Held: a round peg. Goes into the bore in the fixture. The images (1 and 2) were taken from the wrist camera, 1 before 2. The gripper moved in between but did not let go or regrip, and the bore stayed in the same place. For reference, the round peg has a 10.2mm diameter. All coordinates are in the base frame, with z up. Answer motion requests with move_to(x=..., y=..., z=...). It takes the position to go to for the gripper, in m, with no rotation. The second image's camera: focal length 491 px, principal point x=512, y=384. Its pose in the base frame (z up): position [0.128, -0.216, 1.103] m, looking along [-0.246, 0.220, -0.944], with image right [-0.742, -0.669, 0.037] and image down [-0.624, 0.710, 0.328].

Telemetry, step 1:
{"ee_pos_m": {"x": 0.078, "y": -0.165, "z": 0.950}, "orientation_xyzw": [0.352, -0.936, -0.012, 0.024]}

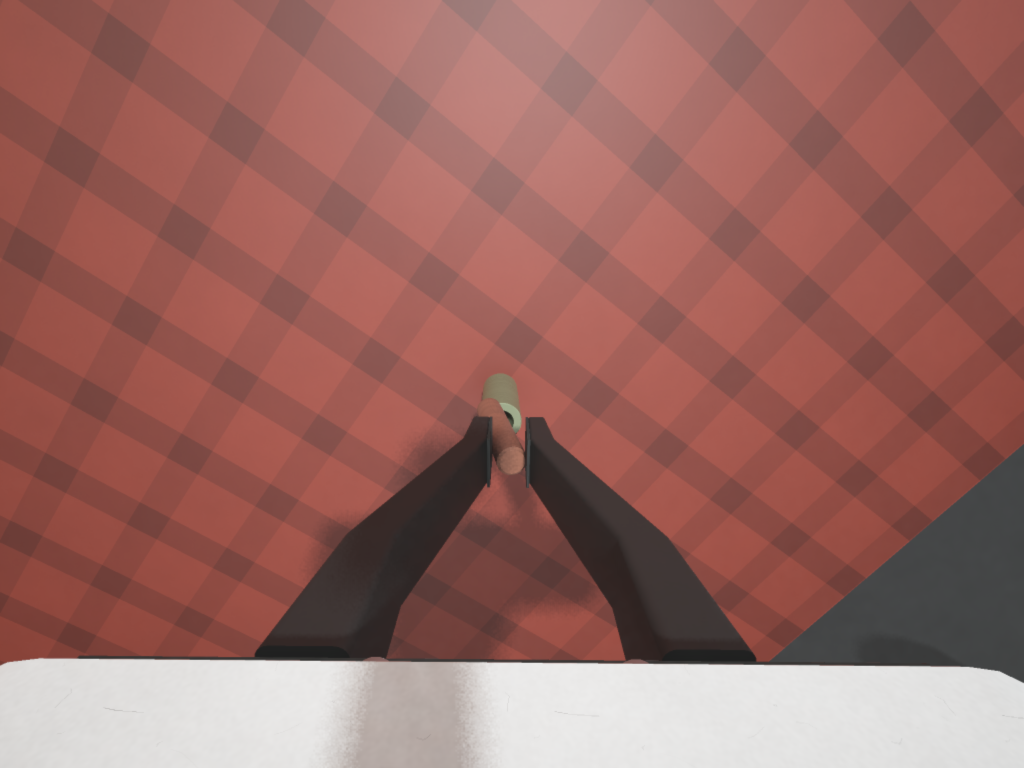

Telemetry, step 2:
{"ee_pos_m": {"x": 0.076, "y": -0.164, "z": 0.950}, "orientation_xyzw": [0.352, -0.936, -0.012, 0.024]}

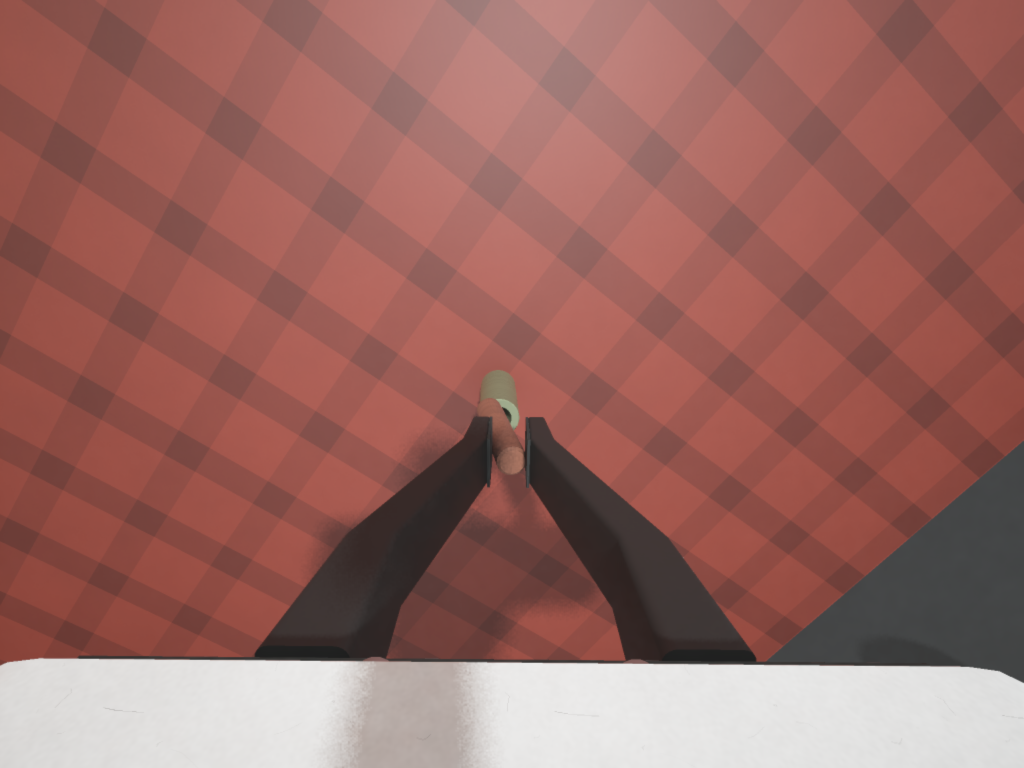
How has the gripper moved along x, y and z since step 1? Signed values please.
{"x": -0.002, "y": 0.001, "z": 0.000}
